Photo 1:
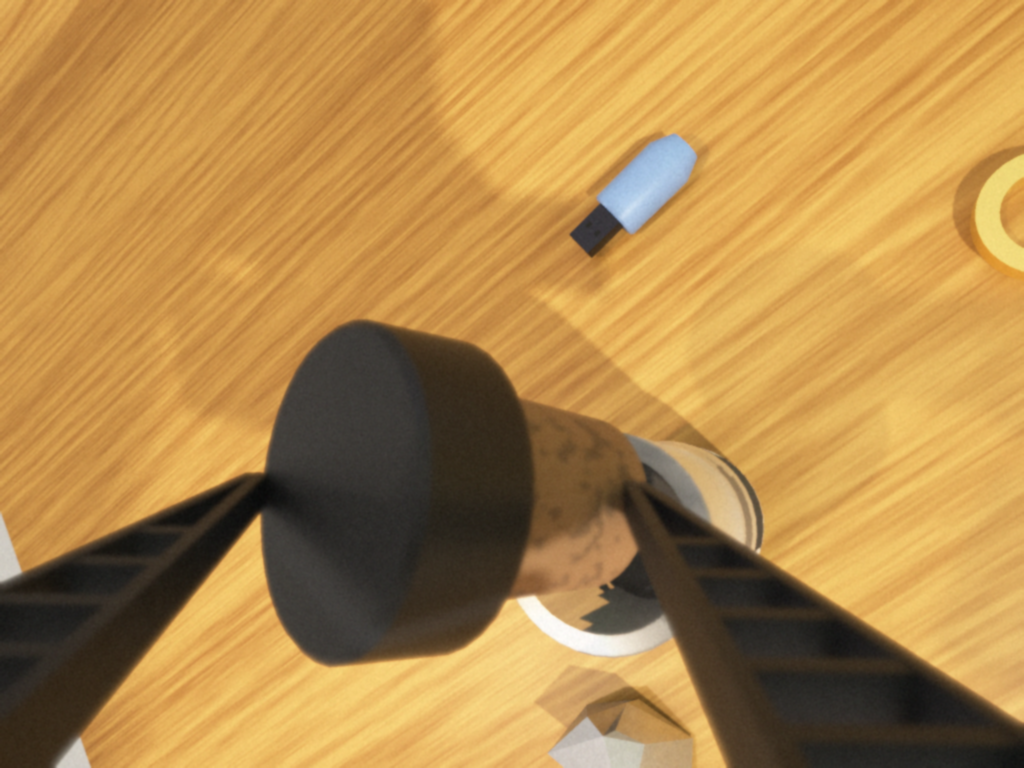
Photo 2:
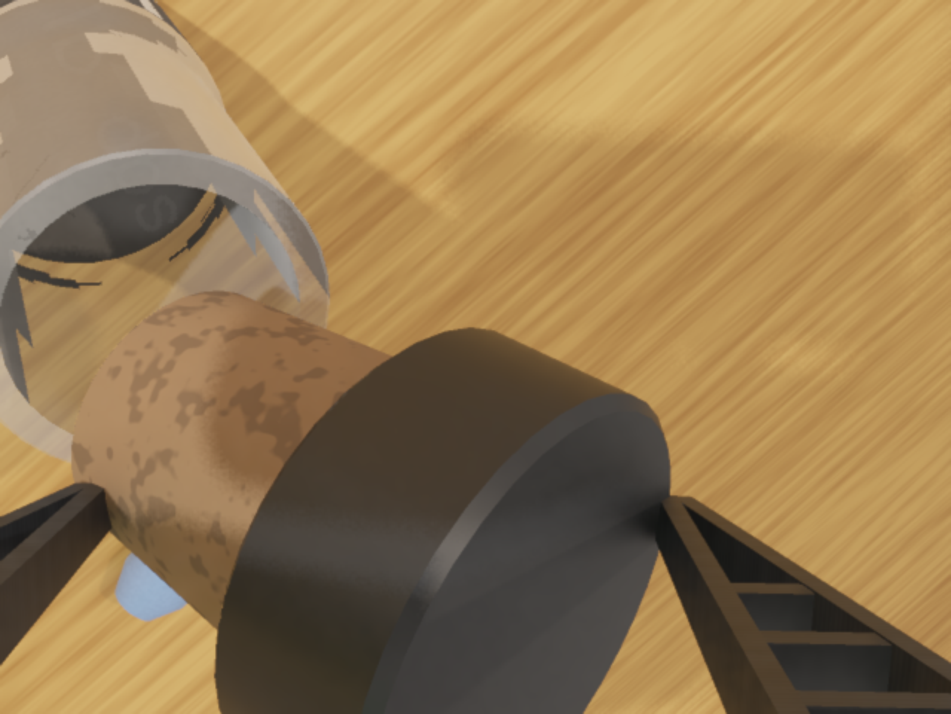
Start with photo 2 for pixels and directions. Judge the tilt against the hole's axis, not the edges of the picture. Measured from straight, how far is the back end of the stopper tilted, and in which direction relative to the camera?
9°, away from the camera
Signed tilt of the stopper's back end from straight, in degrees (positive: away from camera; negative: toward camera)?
+9°
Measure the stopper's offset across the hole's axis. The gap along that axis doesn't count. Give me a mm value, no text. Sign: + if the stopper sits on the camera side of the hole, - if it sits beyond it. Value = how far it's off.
-6.4
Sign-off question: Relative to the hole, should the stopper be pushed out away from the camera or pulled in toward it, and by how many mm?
In toward the camera, 6.4 mm
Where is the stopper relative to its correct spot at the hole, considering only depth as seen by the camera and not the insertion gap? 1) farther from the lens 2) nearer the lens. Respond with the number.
1
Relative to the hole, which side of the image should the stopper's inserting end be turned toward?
Right
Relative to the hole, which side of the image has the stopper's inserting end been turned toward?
Left
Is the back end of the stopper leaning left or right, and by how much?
Right, 26°
